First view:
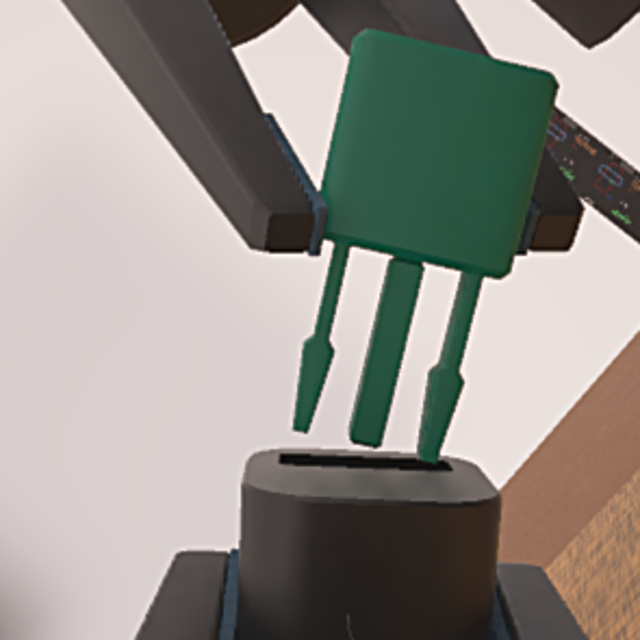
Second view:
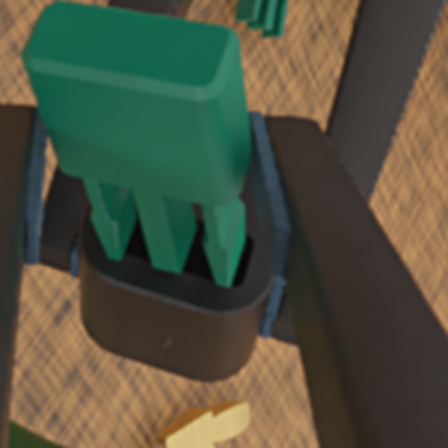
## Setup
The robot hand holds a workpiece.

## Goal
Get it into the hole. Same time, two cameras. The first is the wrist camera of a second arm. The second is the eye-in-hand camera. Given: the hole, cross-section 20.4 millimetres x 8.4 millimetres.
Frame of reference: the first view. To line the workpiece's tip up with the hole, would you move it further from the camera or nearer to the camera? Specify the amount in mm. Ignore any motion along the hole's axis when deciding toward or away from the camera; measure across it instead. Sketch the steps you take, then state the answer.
The first view: tip at (363, 442), hole at (364, 462)
The second view: tip at (175, 248), hole at (178, 241)
Let g be the gap along the axis, d the offset away from the first view's camera, and s the offset to the right in the first view
s ≈ -0.3 mm
In the first view it looks 2.4 mm out along the axis: 0.98 g + 0.18 d = 2.4
In the second view it looks -1.0 mm out along the axis: 0.46 g - 0.86 d + 0.21 s = -1.0
Solving: g = 2.0 mm, d = 2.2 mm
So: 2.2 mm nearer

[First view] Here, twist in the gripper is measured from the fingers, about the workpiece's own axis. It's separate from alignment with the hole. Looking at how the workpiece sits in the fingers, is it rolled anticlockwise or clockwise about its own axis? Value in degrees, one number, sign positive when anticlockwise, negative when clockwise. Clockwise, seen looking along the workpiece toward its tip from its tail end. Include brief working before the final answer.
Across its tip, its midline runs from (292, 426) to (434, 458)
Square in the fingers, that would run from (295, 430) to (428, 453)
So it's rolled about 19° clockwise
So: -19

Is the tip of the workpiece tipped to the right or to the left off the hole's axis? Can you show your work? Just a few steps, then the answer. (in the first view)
Tip at (363, 442)
30 mm back along its center line: (424, 189)
If it were straight, that would be at (377, 182)
The difference has a component of 47.1 px to the right
At about 8.79 px/mm, that's 47.1 / 8.79 = 5.4 mm
Its tail end leans asin(5.4 / 30) = 10° that way, so its tip points to the left
So: left

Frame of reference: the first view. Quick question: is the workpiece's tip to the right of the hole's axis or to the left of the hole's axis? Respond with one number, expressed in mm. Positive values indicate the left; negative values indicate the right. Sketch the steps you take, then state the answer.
Tip at (363, 442), hole at (364, 462)
Gap along the axis ≈ 2.0 mm
Pushed straight in, it lands at (362, 458)
Its miss has a component of 2.5 px to the left
Scale that way ≈ 8.43 px/mm
Offset = 2.5 / 8.43 = 0.3 mm
So: 0.3

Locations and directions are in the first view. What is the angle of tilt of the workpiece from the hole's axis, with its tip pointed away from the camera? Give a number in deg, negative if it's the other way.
-1

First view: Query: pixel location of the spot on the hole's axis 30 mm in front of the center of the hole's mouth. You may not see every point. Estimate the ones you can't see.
(379, 200)

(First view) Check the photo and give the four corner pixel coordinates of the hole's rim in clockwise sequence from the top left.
(278, 452), (446, 459), (455, 472), (277, 465)

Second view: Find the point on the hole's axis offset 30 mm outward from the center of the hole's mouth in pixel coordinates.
(193, 125)

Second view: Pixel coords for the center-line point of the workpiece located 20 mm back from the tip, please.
(156, 168)

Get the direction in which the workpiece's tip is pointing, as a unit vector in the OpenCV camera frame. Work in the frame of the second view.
[0.20, 0.61, 0.77]

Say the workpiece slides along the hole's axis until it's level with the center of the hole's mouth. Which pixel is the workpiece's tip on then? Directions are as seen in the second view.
(174, 255)
